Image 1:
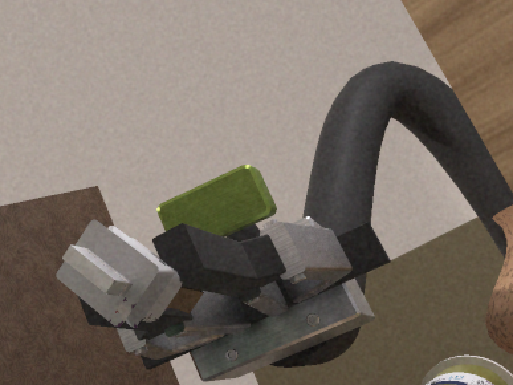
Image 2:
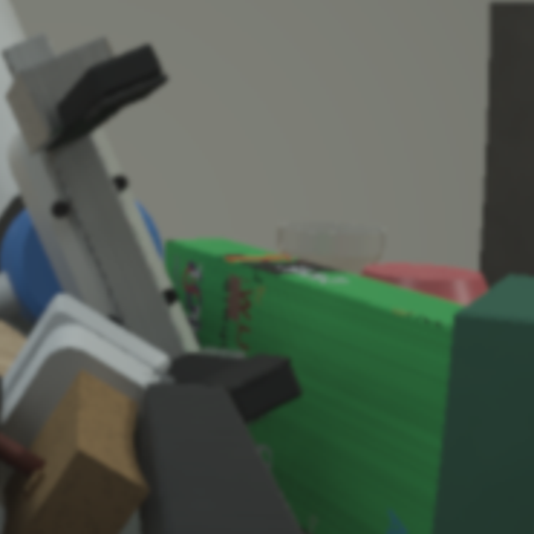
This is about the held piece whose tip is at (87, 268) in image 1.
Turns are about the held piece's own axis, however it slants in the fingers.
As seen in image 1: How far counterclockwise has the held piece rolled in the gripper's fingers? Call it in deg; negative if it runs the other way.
+29
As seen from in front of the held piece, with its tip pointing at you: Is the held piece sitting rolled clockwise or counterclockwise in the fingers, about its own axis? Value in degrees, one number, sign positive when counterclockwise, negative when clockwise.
+29
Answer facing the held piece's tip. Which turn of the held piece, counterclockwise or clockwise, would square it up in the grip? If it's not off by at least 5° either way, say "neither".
Clockwise
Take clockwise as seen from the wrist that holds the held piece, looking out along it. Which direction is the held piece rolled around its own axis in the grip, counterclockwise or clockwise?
Clockwise
